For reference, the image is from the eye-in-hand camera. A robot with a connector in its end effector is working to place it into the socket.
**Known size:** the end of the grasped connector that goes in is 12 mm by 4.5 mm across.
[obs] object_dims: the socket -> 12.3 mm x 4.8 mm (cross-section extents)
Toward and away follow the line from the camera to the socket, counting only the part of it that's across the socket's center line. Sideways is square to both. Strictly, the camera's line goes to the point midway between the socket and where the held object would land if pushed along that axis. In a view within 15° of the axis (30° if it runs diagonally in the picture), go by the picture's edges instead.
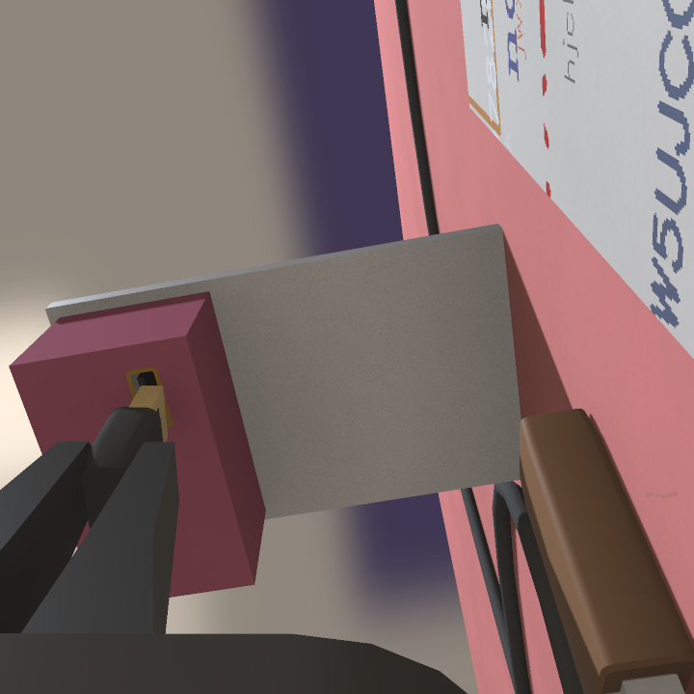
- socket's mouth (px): (149, 399)
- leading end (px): (154, 411)
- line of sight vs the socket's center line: 29°
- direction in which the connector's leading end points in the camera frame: [0.01, -0.40, 0.92]
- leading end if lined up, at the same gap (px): (148, 403)
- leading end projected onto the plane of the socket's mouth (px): (156, 408)
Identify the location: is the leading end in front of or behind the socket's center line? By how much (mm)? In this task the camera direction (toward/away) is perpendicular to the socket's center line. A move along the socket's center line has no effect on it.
1 mm behind
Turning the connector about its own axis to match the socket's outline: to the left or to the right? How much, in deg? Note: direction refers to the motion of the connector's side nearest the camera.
11° left
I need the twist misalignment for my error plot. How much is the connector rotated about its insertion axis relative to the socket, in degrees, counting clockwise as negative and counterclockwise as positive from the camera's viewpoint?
-11°
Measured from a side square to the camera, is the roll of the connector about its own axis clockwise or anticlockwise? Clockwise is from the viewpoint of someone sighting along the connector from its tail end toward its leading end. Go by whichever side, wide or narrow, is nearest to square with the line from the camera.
anticlockwise
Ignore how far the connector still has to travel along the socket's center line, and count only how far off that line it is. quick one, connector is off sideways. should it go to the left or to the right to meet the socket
to the left
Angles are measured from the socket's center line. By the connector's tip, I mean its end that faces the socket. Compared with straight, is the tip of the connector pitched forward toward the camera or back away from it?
The tip is pitched forward toward the camera.
